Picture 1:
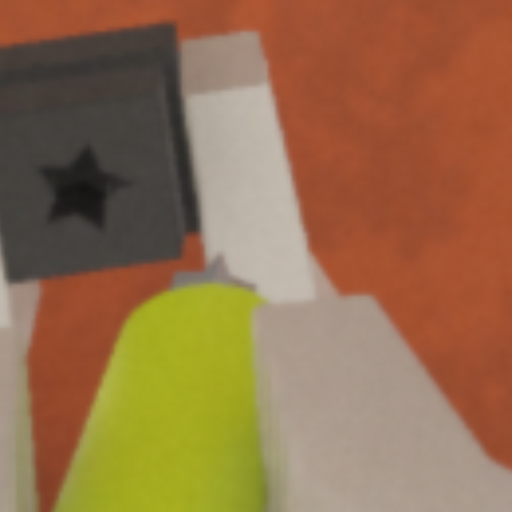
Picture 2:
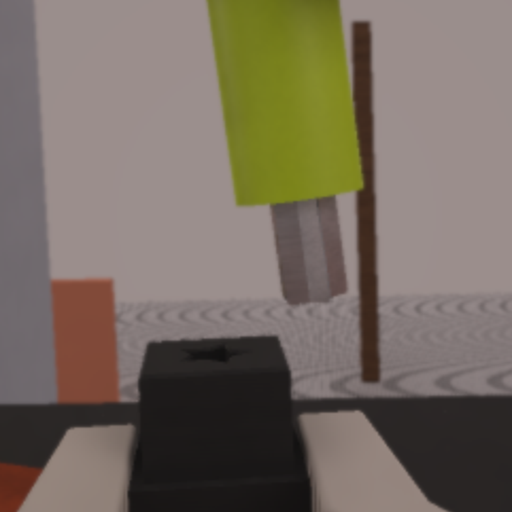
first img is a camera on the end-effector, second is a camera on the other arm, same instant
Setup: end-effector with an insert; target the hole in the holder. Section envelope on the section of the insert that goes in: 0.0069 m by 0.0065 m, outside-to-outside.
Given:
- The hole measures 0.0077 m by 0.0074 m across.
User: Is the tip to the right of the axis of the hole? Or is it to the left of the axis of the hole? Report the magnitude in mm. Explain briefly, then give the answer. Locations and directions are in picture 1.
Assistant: Tip at (214, 290), hole at (81, 189)
Gap along the axis ≈ 7.2 mm
Pushed straight in, it lands at (213, 262)
Its miss has a component of 138.4 px right
Scale that way ≈ 11.61 px/mm
Offset = 138.4 / 11.61 = 11.9 mm
Final answer: 11.9 mm right
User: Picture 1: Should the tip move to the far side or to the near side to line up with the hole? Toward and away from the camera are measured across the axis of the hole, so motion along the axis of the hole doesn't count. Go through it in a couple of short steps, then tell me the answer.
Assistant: Picture 1: tip at (214, 290), hole at (81, 189)
Picture 2: tip at (313, 298), hole at (213, 353)
Let g be the gap along the axis, d the offset away from picture 1's camera, and s the offset to the right in picture 1
s ≈ 11.9 mm
In picture 1 it looks 5.7 mm out along the axis: 0.29 g + 0.95 d - 0.13 s = 5.7
In picture 2 it looks 5.0 mm out along the axis: 0.97 g - 0.24 d - 0.06 s = 5.0
Solving: g = 7.2 mm, d = 5.4 mm
Final answer: Near side
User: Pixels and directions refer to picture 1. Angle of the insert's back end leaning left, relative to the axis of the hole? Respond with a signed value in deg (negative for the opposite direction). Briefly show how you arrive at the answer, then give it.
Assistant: Tip at (214, 290)
30 mm back along its center line: (175, 451)
If it were straight, that would be at (220, 447)
The difference has a component of 45.2 px left
At about 15.31 px/mm, that's 45.2 / 15.31 = 3.0 mm
Its back end leans asin(3.0 / 30) = 6° that way, so its tip points right
Final answer: 6
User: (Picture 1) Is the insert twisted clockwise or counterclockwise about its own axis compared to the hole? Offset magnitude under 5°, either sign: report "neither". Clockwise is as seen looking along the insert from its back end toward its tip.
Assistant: neither
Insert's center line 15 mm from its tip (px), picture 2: (293, 151)
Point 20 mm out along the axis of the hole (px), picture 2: (205, 172)
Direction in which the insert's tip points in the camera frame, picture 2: [0.14, 0.99, 0.10]
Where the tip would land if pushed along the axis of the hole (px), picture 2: (315, 367)
